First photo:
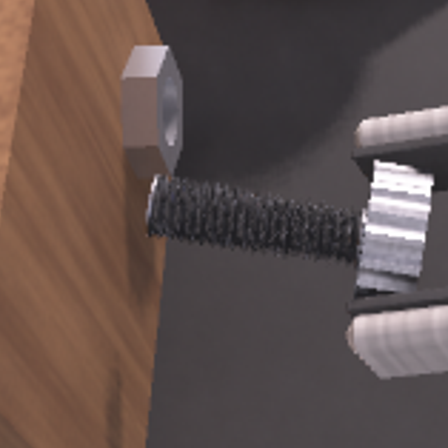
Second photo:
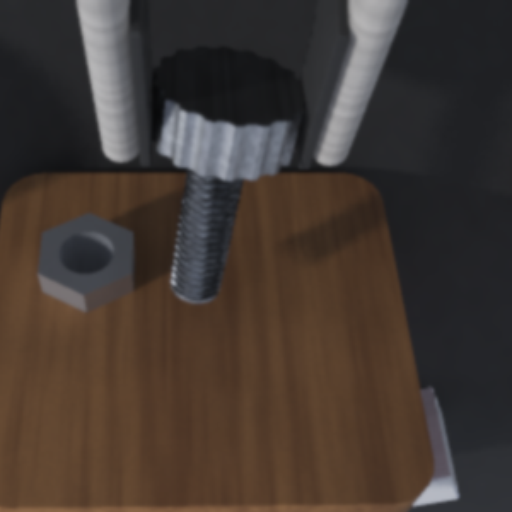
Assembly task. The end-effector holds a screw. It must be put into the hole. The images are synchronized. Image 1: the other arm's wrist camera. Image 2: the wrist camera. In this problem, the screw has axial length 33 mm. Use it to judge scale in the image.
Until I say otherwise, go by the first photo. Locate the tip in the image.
[151, 205]

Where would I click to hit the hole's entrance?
[170, 111]

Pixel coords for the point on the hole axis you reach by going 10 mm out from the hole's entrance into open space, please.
[245, 109]

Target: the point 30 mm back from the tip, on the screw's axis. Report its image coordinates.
[395, 244]

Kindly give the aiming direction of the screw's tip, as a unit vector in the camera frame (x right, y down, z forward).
[-0.99, -0.16, -0.02]

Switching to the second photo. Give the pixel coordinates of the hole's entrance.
[86, 252]

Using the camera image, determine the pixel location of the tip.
[195, 287]

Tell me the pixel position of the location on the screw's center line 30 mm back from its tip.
[227, 107]

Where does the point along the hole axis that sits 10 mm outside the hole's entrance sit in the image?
[78, 208]

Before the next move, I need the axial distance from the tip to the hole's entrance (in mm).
1 mm

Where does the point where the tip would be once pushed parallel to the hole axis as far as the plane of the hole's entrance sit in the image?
[195, 291]

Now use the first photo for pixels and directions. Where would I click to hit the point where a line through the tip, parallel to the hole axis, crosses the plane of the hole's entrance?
[143, 205]

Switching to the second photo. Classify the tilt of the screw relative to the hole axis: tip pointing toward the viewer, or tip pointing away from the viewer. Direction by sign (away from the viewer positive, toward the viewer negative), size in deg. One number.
-9

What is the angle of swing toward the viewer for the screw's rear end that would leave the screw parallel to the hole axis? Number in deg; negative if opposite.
9

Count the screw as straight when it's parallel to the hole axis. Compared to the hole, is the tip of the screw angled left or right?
Left.

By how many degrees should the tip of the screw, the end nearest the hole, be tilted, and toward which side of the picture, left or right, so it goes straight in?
7° to the right

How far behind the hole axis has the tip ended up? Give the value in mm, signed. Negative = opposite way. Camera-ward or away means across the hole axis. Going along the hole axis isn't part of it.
-9

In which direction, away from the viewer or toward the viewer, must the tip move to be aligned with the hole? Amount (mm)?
away, 9 mm

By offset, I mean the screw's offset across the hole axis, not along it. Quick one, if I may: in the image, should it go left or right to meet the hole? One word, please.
left

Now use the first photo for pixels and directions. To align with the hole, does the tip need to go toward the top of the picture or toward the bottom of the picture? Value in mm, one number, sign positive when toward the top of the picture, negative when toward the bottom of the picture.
12

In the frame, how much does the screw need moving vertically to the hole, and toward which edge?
12 mm, toward the top edge
